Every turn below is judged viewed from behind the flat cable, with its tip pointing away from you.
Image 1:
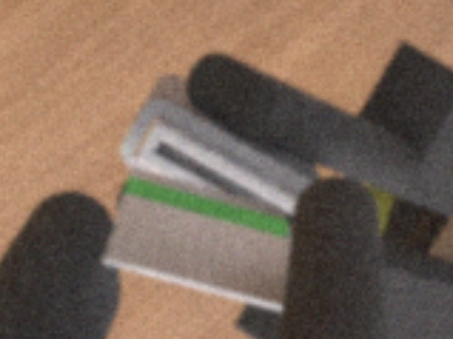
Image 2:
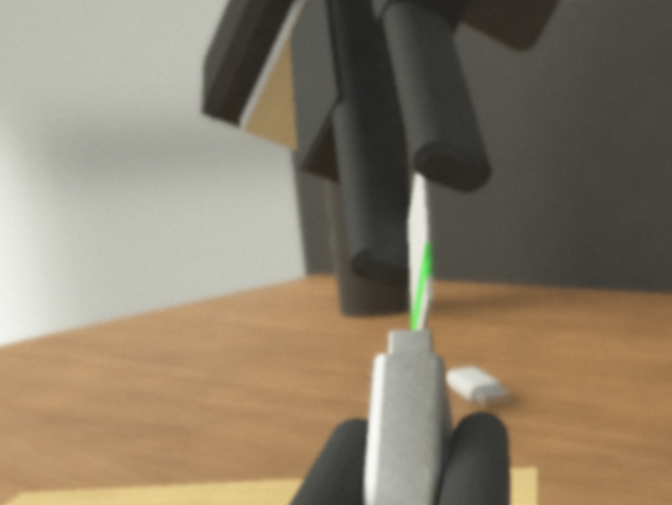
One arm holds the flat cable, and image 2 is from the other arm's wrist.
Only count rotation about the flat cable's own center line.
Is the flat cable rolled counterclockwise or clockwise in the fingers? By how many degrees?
Clockwise, 21°
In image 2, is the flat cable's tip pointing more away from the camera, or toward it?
Toward
